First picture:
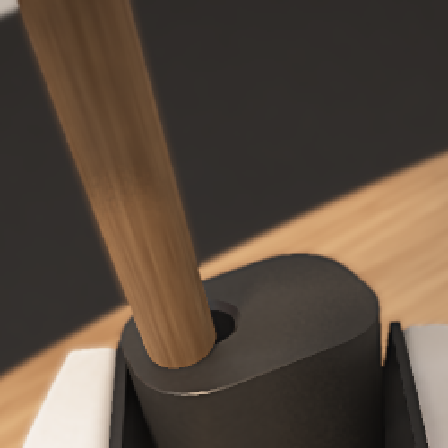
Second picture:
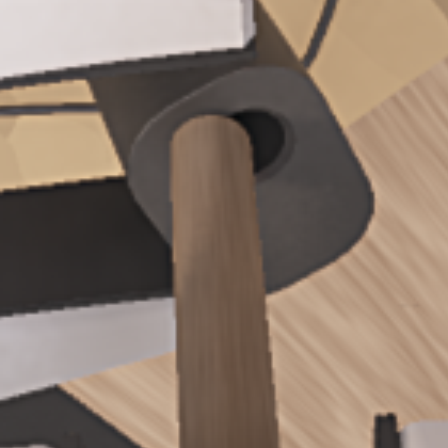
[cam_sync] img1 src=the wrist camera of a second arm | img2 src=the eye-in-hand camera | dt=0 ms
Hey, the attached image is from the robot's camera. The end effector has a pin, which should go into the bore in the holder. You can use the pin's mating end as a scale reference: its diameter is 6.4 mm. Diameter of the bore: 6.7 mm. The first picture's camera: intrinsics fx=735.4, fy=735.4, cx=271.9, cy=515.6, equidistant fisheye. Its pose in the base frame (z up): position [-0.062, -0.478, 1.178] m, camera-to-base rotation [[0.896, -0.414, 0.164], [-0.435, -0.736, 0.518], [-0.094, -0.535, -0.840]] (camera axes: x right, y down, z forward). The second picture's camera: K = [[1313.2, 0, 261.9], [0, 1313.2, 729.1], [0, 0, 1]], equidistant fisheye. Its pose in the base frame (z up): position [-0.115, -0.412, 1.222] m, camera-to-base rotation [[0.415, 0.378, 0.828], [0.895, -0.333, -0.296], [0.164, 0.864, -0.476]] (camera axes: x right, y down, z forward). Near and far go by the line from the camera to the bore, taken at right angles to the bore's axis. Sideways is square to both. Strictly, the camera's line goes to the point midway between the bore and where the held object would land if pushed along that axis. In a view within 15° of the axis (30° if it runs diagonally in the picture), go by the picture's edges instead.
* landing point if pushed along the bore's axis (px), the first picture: (182, 347)
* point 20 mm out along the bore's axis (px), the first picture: (152, 126)
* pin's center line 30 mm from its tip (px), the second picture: (227, 408)
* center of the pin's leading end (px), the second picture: (210, 147)
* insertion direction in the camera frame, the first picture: [0.13, 0.64, 0.76]
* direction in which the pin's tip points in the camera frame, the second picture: [-0.06, -0.87, 0.50]
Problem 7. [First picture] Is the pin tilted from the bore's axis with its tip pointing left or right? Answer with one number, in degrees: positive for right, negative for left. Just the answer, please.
2
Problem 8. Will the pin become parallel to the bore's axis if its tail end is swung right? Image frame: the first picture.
yes
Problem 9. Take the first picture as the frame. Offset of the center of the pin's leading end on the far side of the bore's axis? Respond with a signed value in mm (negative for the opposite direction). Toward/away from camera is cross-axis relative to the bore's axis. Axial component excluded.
-3.1
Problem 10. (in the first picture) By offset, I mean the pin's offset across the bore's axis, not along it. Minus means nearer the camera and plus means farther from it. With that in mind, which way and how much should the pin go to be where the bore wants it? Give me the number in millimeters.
+3.1 mm
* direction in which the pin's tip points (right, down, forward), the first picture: [0.11, 0.45, 0.89]
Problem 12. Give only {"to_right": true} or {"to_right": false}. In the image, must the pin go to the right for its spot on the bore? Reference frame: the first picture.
{"to_right": true}
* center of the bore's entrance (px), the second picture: (249, 147)
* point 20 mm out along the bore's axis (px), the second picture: (327, 293)
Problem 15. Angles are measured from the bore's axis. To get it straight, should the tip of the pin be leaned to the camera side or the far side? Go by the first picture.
Lean it 13° to the camera side.
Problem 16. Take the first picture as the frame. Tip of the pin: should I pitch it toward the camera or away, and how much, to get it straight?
Toward, 13°
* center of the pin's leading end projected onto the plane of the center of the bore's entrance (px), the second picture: (207, 142)
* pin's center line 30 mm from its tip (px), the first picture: (86, 42)
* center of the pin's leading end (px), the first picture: (180, 340)
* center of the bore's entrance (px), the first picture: (199, 323)
